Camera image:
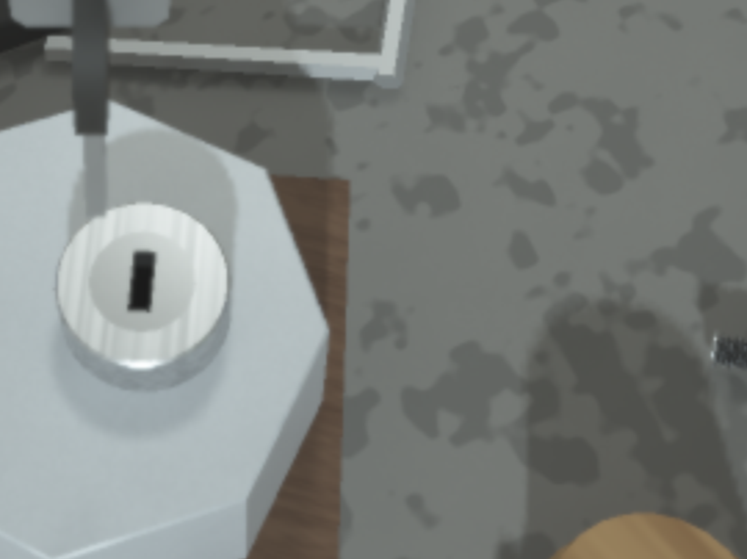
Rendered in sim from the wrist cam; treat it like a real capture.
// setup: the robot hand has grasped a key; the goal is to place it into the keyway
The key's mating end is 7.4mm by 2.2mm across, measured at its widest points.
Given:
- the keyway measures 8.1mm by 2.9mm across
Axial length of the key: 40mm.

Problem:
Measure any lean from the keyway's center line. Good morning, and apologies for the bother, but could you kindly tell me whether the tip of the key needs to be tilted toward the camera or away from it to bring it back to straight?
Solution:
Away
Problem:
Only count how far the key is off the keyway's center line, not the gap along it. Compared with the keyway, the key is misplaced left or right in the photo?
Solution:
Left
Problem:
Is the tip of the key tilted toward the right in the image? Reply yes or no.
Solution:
no
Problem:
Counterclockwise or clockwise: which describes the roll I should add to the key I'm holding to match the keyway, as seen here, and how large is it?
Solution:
Clockwise, 6°.
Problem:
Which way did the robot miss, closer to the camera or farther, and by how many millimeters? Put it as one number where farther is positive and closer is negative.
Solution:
-2.4 mm
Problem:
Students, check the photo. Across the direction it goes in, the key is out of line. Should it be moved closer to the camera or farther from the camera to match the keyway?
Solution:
Farther
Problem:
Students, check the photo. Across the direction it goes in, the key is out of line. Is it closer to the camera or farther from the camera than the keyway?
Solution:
Closer
